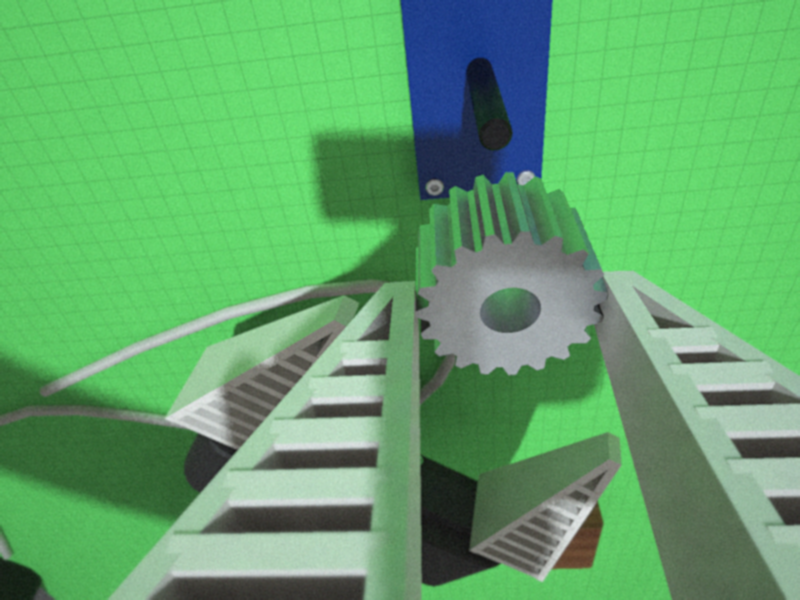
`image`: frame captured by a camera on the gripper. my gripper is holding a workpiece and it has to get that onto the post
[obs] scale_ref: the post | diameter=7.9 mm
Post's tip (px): [496, 136]
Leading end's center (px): [498, 247]
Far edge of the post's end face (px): [498, 148]
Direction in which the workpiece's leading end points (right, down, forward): [0.03, -0.65, 0.76]
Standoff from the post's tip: 44.0 mm
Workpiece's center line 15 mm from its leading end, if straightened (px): [508, 304]
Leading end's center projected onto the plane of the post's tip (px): [477, 139]
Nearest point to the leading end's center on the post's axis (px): [523, 244]
